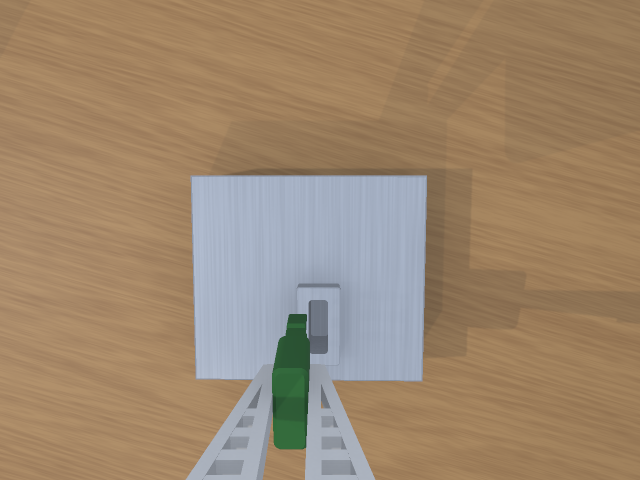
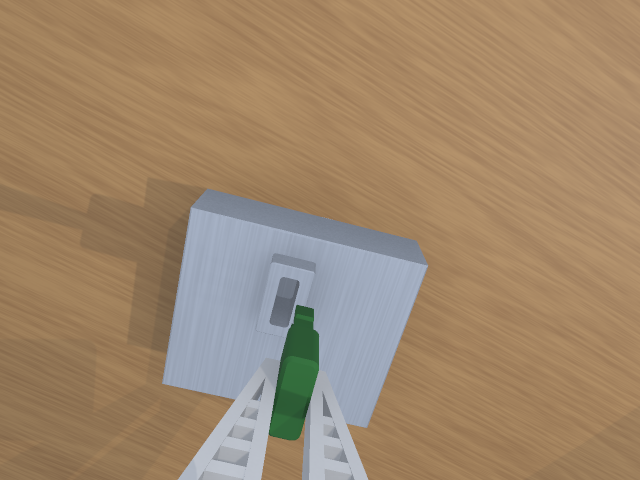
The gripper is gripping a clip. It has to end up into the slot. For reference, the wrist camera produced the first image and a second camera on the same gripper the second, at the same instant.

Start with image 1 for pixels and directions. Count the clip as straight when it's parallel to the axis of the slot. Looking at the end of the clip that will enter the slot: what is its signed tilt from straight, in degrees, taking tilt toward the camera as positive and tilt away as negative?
7.9°

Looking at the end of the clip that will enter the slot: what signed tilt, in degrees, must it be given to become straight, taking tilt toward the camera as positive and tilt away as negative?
-7.9°

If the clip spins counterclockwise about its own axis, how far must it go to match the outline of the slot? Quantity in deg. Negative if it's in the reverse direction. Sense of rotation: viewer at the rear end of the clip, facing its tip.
0.0

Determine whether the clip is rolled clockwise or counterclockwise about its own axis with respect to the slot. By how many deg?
0.0 deg

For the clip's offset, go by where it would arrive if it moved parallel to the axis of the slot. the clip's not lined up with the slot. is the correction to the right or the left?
to the right

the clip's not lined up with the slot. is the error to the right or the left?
to the left

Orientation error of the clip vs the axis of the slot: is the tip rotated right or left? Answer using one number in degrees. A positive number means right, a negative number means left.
-2.2

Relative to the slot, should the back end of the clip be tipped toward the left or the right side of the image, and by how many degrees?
Toward the left side, 2.2 degrees
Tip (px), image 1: (298, 338)
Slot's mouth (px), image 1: (318, 327)
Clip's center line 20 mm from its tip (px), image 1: (295, 367)
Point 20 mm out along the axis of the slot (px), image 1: (316, 344)
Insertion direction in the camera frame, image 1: [0.02, -0.09, 1.00]
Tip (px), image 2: (299, 330)
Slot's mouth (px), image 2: (284, 302)
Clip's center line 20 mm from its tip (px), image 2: (296, 358)
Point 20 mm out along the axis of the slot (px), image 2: (278, 333)
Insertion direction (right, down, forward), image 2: [0.02, -0.37, 0.93]
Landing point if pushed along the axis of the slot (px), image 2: (301, 307)
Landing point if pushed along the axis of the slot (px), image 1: (300, 325)

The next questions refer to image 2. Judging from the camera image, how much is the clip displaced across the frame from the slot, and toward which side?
6 mm toward the right

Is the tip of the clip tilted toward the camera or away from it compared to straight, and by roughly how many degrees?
Away from the camera, 8.2°

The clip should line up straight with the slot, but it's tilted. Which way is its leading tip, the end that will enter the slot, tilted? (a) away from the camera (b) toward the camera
a
